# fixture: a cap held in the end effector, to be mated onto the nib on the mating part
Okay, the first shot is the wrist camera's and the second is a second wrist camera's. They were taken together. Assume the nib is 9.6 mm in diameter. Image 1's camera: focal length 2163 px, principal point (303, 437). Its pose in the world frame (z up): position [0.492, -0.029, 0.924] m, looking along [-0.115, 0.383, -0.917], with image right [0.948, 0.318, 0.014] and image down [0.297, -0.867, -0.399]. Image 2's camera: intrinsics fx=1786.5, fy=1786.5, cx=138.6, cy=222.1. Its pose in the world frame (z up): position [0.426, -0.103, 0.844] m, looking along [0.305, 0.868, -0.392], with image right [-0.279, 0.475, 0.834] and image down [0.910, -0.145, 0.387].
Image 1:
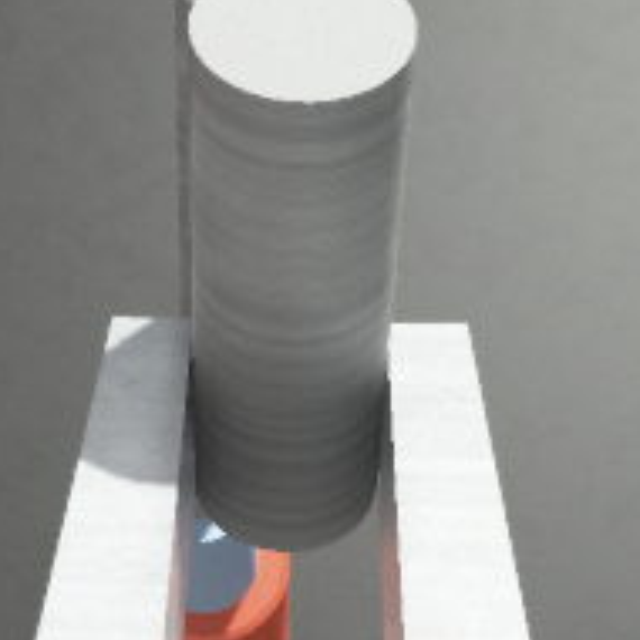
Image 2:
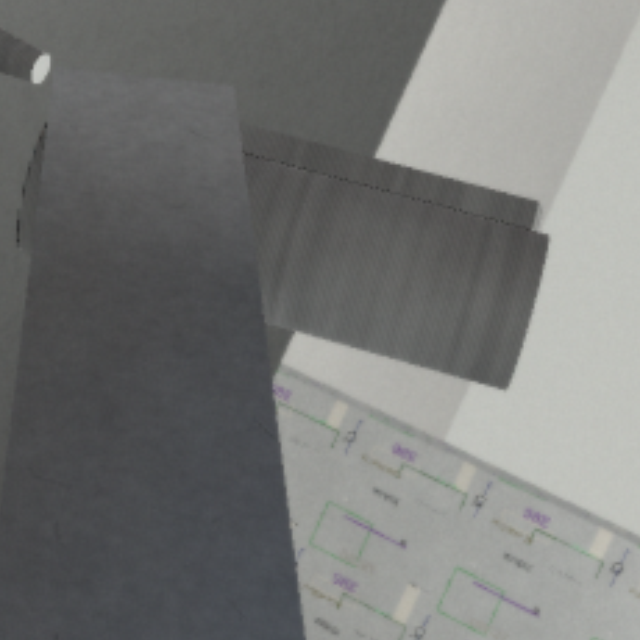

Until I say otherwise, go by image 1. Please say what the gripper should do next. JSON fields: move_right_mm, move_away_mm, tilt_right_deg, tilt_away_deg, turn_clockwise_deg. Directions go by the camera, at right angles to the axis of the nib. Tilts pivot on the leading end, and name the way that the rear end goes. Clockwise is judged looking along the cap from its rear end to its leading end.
{"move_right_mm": -6.8, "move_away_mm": 5.7, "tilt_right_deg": -2, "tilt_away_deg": -16, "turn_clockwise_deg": 0}

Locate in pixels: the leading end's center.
(285, 481)

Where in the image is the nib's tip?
(195, 440)

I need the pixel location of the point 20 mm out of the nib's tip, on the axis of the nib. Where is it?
(186, 325)

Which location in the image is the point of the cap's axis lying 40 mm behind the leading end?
(301, 70)

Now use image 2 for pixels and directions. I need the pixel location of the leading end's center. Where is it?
(42, 179)

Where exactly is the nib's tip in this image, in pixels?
(41, 69)

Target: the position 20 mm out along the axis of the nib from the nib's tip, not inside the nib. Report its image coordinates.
(232, 152)

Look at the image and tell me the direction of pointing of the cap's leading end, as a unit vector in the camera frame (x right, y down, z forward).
[-0.95, -0.26, 0.16]

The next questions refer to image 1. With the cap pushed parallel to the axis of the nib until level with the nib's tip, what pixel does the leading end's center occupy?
(285, 505)

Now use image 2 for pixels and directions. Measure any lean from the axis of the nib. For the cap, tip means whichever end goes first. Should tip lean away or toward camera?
away
